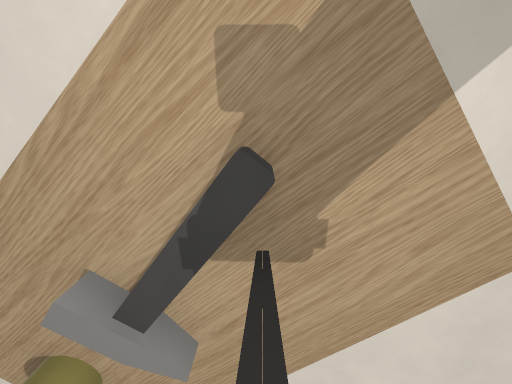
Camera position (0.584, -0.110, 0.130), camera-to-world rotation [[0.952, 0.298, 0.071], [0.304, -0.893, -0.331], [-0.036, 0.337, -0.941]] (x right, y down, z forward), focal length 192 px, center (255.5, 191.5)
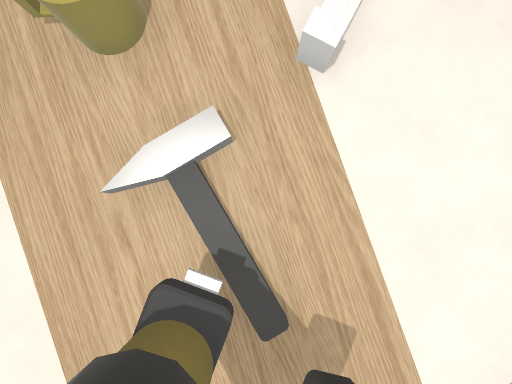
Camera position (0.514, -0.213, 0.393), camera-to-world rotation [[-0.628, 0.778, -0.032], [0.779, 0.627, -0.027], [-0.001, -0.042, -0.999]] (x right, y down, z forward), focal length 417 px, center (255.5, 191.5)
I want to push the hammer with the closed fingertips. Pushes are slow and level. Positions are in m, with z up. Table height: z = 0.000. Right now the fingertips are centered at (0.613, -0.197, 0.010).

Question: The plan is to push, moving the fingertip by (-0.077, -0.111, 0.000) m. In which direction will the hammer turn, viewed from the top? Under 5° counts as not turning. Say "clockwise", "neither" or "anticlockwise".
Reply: clockwise

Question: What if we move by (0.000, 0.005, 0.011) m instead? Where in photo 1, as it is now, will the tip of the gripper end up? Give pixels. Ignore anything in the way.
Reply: (264, 257)

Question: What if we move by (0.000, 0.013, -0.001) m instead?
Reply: (268, 239)
